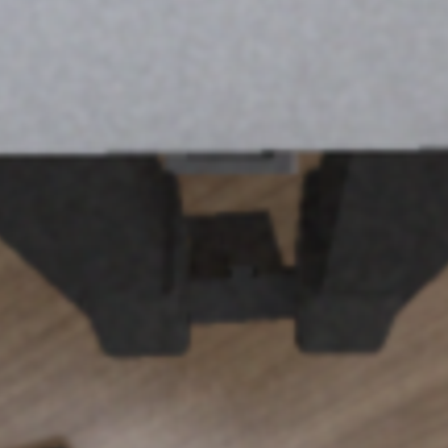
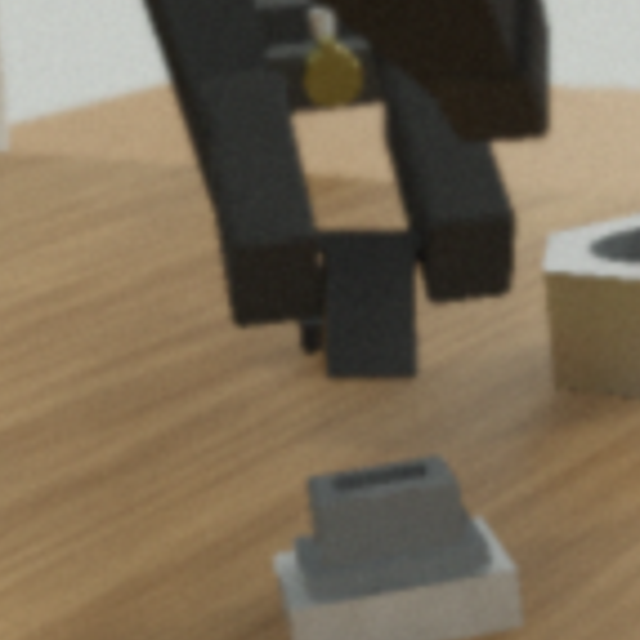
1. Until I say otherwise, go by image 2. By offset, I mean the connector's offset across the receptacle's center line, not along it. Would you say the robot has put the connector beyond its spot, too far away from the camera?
No
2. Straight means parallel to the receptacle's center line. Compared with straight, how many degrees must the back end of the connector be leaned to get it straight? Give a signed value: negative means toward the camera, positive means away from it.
-15°
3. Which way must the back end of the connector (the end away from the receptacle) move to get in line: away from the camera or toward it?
Toward it
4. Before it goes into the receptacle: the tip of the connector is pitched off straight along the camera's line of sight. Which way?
Toward the lens
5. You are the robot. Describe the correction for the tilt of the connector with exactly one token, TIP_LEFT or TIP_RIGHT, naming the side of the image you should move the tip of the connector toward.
TIP_RIGHT
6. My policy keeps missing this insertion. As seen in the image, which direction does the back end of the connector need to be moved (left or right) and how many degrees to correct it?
Left, 6 degrees
